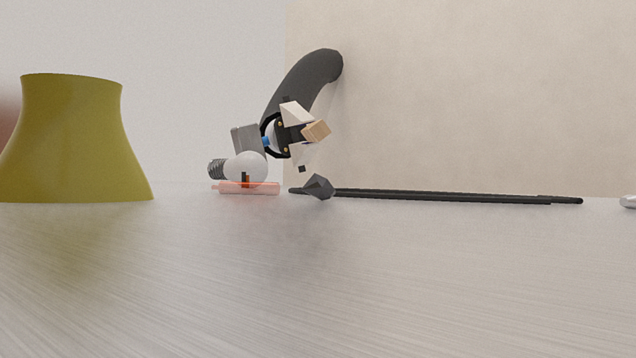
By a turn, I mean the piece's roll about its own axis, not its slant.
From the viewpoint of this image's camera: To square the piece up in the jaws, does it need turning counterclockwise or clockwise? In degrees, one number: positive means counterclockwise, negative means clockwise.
-24
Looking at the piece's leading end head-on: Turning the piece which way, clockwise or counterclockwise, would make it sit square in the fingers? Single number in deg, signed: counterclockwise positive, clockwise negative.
-24
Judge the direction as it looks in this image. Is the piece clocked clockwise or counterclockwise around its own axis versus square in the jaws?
counterclockwise
